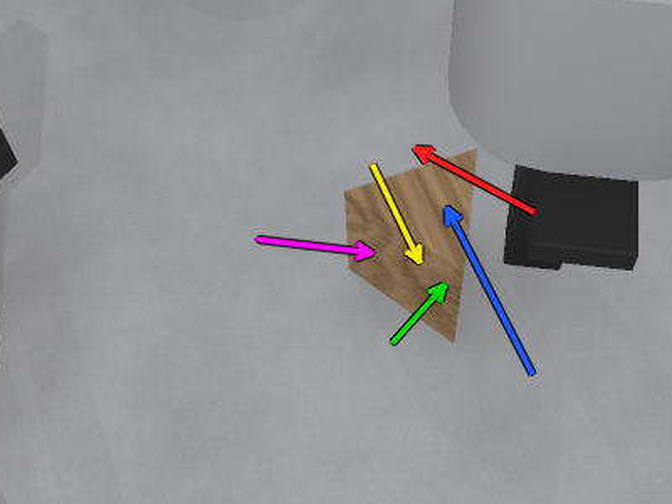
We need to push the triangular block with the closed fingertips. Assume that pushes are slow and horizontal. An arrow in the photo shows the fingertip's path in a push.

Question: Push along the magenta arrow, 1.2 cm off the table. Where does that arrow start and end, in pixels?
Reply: From [258, 239] to [371, 252]

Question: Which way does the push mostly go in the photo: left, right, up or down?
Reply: right

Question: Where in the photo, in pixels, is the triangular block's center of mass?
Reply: [425, 243]

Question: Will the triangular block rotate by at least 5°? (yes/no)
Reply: no
